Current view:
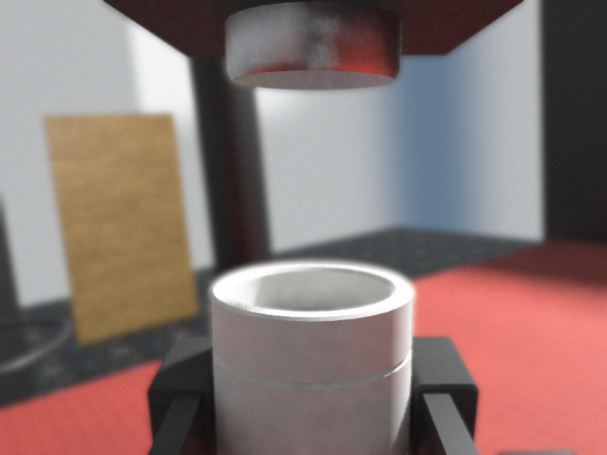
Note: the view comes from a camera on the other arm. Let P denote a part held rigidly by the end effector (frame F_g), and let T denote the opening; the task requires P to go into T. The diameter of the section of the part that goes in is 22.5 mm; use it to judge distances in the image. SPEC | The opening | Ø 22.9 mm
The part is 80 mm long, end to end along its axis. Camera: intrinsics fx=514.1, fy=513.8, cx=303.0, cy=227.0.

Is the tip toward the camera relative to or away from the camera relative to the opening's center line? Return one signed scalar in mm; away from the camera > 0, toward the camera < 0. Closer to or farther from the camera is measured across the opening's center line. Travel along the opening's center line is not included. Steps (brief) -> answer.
Tip at (313, 82), opening at (311, 285)
Gap along the axis ≈ 28.1 mm
Pushed straight in, it lands at (314, 289)
Its miss has a component of 4.5 px toward the camera
Scale that way ≈ 1.91 px/mm
Offset = 4.5 / 1.91 = 2.4 mm
Answer: -2.4
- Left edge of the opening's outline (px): (232, 285)
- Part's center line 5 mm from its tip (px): (313, 42)
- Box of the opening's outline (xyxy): [231, 267, 391, 310]
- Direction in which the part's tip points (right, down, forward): [0.00, 0.99, 0.16]
